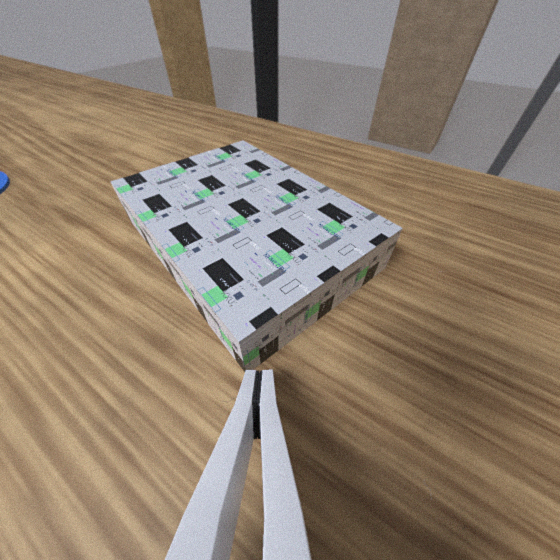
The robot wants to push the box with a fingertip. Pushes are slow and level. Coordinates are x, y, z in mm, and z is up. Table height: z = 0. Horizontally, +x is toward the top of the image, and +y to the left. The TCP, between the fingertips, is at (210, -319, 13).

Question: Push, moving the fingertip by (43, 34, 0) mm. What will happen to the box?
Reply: It slides, and turns clockwise by about 10° (seen from above).

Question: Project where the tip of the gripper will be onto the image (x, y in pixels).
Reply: (211, 320)

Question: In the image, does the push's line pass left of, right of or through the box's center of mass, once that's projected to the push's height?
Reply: Left of it

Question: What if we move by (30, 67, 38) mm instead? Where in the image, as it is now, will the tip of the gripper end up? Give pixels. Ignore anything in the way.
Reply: (128, 301)

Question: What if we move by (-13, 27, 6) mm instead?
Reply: (205, 408)

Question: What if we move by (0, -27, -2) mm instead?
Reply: (307, 388)

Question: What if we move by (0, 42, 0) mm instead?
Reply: (182, 387)

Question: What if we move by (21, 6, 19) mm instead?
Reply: (249, 335)
